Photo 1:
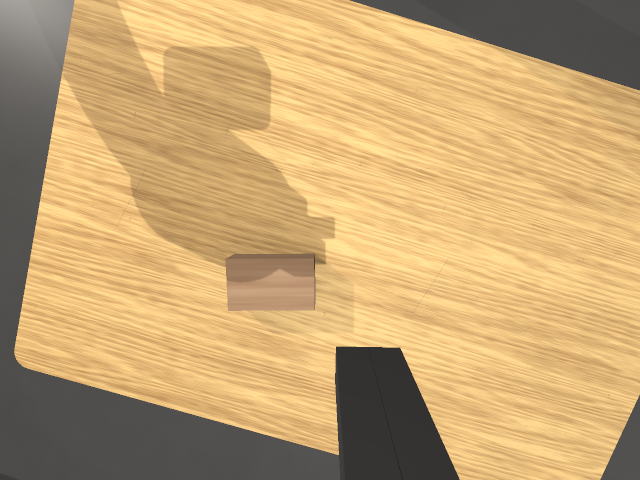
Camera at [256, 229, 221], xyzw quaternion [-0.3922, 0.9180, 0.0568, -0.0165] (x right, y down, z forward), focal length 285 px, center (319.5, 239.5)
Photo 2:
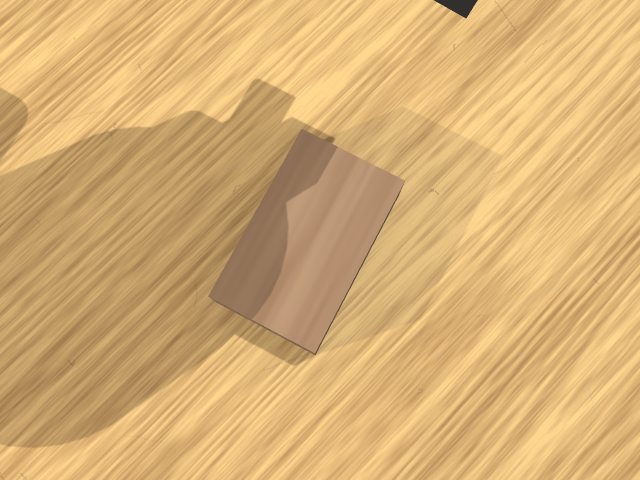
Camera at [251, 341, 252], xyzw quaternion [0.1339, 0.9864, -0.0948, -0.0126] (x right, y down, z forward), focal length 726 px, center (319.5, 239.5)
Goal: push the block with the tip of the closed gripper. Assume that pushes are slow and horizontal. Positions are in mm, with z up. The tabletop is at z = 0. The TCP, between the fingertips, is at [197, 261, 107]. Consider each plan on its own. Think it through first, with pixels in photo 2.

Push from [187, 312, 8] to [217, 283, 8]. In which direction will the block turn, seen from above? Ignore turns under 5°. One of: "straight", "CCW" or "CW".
Center of mass: [308, 243]
Path: [477, 245] to [370, 191]
Looking along the push, its line passes 26 mm right of the center of mass.
Pushing on the right turns it counterclockwise.
Answer: CCW

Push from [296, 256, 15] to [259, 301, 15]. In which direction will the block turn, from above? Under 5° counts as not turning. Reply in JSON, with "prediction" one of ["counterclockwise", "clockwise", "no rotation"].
Center of mass: [308, 243]
Path: [125, 170] to [262, 268]
Looking along the push, its line passes 16 mm right of the center of mass.
Pushing on the right turns it counterclockwise.
Answer: {"prediction": "counterclockwise"}

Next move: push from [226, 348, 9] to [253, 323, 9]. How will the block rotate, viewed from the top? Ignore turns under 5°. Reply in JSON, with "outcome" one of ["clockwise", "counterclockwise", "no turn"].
Center of mass: [308, 243]
Path: [398, 381] to [300, 329]
Looking along the push, its line passes 27 mm left of the center of mass.
Pushing on the left turns it clockwise.
Answer: {"outcome": "clockwise"}

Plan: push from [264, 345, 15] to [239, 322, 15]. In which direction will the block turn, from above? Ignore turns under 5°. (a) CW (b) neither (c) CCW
Center of mass: [308, 243]
Path: [282, 405] to [339, 313]
Looking along the push, its line passes 22 mm right of the center of mass.
Pushing on the right turns it counterclockwise.
Answer: c
